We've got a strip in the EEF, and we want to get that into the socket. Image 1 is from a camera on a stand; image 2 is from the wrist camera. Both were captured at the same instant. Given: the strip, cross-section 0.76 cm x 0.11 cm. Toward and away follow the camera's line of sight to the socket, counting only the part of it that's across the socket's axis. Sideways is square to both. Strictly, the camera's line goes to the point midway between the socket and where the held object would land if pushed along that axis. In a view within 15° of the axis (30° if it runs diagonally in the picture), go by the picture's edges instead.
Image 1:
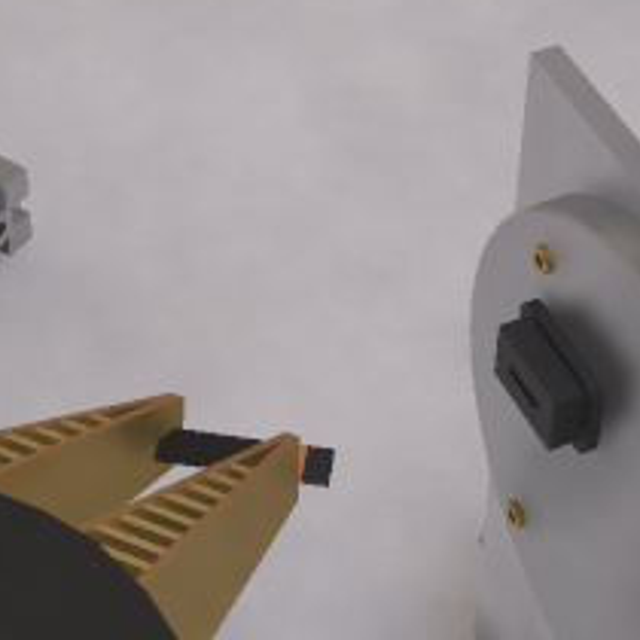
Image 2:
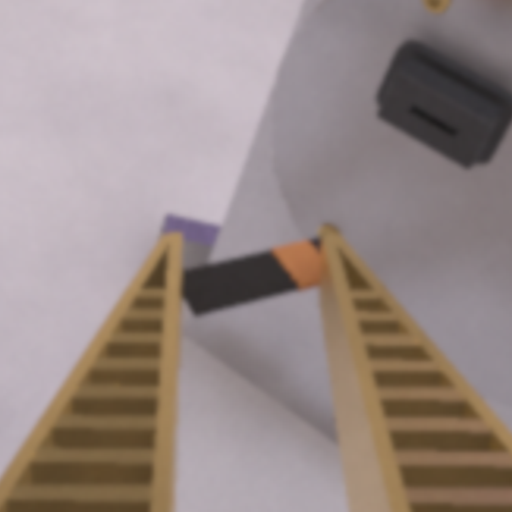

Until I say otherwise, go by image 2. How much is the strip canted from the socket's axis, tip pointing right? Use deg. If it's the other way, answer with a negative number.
33
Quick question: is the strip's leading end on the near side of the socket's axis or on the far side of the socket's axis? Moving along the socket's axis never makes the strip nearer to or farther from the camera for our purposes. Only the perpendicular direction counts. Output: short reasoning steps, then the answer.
Image 2: tip at (345, 254), socket at (432, 121)
Image 1: tip at (331, 468), socket at (522, 388)
Let g be the gap along the axis, d the offset away from image 2's camera, and s the offset to the right in image 2
s ≈ 0.1 mm
In image 2 it looks 22.0 mm out along the axis: 0.63 g + 0.78 d = 22.0
In image 1 it looks 29.9 mm out along the axis: 0.93 g + 0.32 d - 0.2 s = 29.9
Solving: g = 31.1 mm, d = 3.1 mm
Answer: Far side
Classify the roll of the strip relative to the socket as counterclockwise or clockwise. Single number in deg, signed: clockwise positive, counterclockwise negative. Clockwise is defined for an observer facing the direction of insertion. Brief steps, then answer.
Across its tip, its midline runs from (330, 237) to (360, 272)
Matched to the socket, that would run from (331, 233) to (359, 277)
So it's rolled about 12° counterclockwise
Answer: -12
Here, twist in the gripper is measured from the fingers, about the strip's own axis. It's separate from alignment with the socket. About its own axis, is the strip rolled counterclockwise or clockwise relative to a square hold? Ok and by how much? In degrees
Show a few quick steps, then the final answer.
Across its tip, its midline runs from (330, 237) to (360, 272)
Square in the fingers, that would run from (329, 244) to (361, 265)
So it's rolled about 17° clockwise
Answer: 17 degrees clockwise
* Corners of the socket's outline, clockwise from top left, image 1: (510, 365), (536, 403), (535, 411), (509, 373)
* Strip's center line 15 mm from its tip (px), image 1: (229, 453)
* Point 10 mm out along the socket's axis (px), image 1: (463, 409)
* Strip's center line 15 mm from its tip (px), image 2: (252, 277)
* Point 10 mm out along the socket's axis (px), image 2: (409, 156)
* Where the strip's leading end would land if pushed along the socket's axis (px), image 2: (424, 135)
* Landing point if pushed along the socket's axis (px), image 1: (520, 401)
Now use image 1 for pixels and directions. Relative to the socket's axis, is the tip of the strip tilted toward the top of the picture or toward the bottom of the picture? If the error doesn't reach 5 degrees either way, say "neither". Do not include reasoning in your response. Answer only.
Down
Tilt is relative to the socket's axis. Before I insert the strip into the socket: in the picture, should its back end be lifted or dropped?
Dropped
